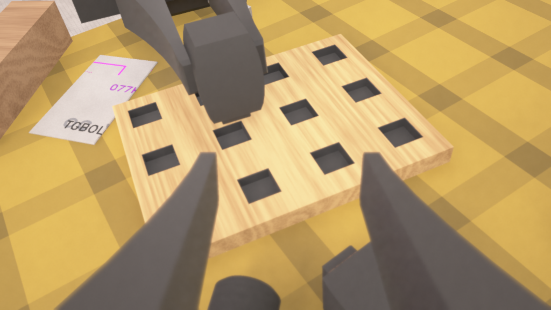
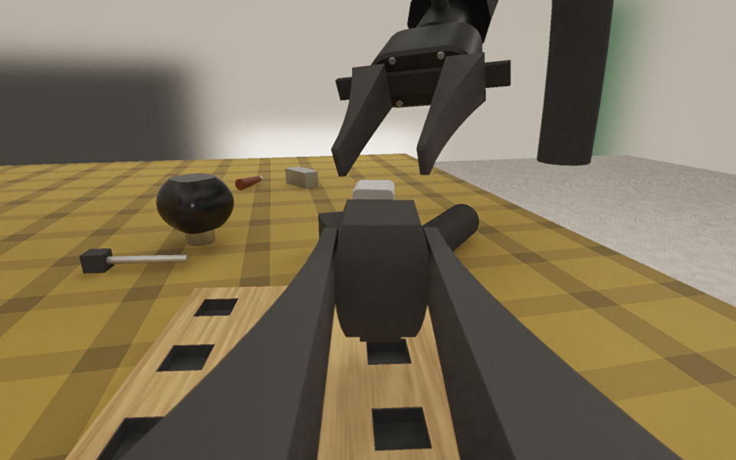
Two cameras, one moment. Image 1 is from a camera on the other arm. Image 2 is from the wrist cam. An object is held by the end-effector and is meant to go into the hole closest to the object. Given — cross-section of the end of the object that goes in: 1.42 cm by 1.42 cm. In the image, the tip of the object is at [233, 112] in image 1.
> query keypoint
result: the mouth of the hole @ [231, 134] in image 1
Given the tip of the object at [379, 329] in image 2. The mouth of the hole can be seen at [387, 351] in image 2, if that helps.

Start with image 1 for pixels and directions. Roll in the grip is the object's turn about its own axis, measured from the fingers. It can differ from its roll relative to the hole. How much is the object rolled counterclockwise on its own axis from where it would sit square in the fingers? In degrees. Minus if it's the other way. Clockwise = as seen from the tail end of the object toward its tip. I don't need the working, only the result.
-0.2
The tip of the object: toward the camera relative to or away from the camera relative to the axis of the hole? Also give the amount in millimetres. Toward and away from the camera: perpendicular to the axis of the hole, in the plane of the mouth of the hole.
away, 3.4 mm
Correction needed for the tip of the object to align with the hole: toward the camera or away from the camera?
toward
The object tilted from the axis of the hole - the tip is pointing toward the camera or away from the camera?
toward
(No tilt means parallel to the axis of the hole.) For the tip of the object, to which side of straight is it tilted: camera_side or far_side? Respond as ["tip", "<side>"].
["tip", "camera_side"]
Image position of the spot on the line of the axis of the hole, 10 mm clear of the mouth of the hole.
[228, 120]
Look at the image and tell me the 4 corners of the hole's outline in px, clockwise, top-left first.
[213, 130], [240, 121], [251, 139], [222, 149]
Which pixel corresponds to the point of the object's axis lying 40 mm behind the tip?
[217, 39]
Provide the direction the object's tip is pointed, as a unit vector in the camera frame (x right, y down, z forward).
[0.11, 0.74, 0.67]
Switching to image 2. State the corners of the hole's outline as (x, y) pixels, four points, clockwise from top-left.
[366, 340], [405, 339], [410, 363], [368, 364]
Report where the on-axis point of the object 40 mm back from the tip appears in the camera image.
[381, 226]
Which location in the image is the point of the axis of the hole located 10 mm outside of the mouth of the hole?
[388, 327]
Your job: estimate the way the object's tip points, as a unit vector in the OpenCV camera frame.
[0.00, 0.92, 0.39]
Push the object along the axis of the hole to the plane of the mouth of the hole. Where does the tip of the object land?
[379, 355]
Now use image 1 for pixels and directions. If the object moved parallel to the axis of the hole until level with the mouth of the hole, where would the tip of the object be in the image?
[236, 129]
